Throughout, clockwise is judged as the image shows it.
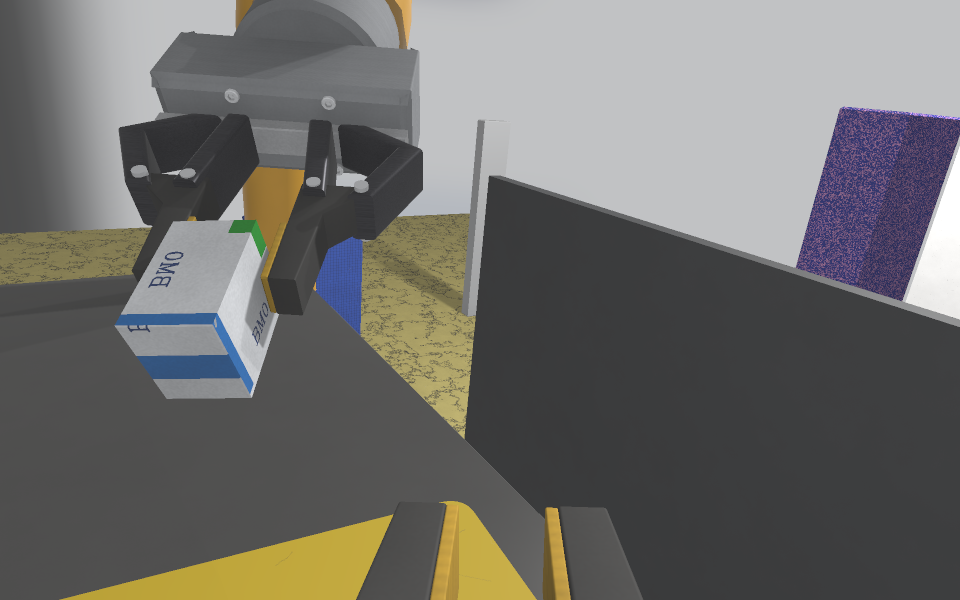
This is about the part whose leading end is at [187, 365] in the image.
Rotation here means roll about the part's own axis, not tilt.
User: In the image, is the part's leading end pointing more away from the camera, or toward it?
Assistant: toward

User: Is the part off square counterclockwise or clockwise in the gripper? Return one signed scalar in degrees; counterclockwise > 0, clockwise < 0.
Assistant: 6
